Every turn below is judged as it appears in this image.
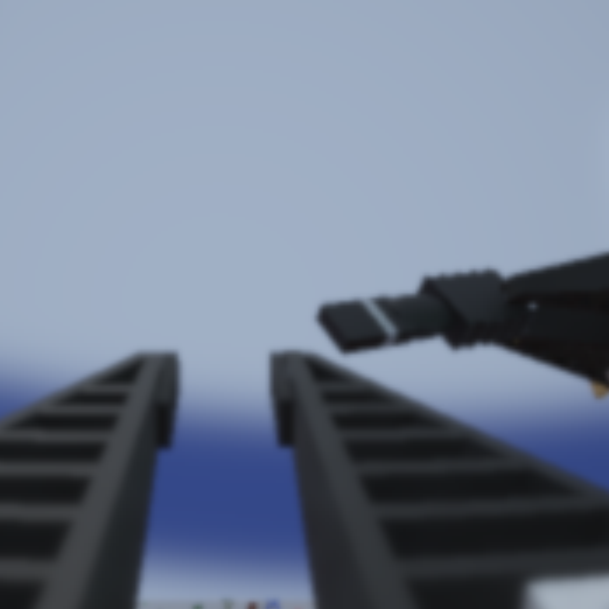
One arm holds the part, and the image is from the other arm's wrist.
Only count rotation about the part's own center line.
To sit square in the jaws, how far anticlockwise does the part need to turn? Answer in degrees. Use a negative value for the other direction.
-19
